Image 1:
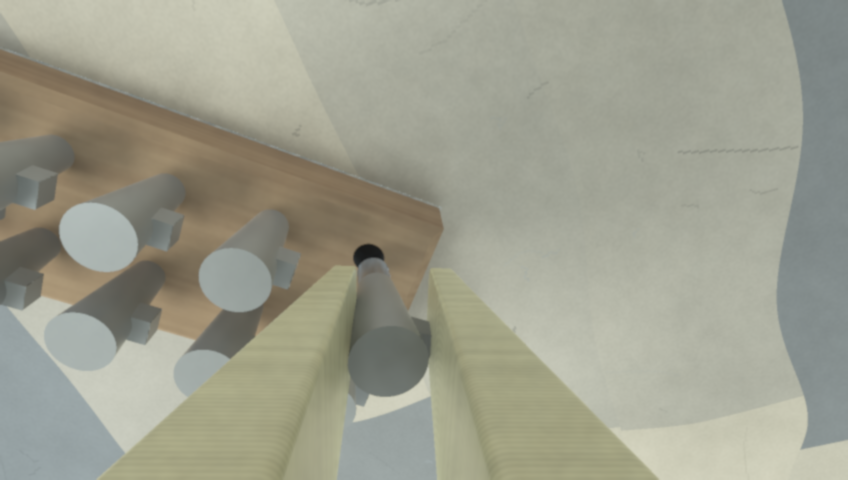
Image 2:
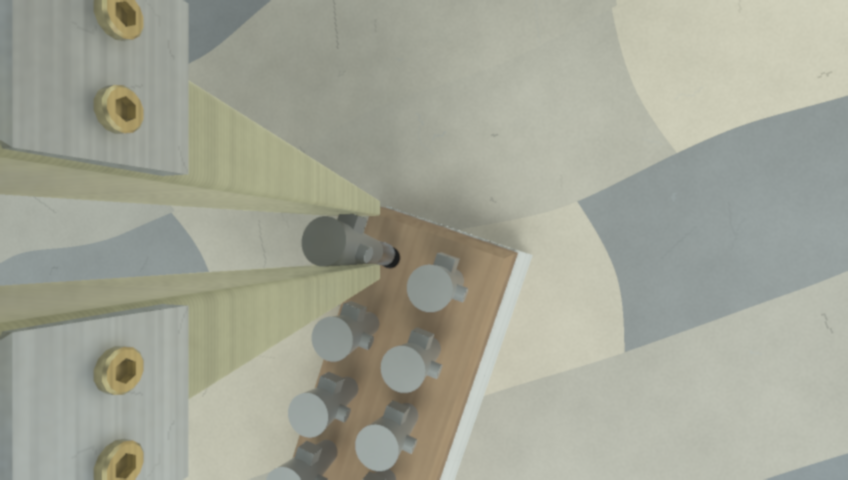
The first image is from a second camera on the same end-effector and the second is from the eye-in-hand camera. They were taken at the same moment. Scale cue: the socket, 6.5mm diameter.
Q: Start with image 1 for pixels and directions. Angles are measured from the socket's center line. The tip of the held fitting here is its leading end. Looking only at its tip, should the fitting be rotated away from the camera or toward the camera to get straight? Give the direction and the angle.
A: Toward the camera, 5°
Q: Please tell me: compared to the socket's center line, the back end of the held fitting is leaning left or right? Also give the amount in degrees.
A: 6° right
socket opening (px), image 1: [368, 258]
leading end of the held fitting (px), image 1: [372, 272]
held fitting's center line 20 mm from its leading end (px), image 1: [381, 318]
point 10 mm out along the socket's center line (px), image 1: [365, 279]
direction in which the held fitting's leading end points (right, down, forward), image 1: [-0.16, -0.31, 0.94]
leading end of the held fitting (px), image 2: [384, 254]
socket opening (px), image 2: [389, 257]
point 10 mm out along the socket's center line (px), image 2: [377, 258]
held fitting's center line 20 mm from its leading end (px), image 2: [351, 247]
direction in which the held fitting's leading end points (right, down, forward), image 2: [0.33, 0.11, 0.94]
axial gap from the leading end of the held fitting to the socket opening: 6 mm
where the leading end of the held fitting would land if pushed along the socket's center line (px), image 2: [391, 253]
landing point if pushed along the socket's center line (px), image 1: [374, 260]
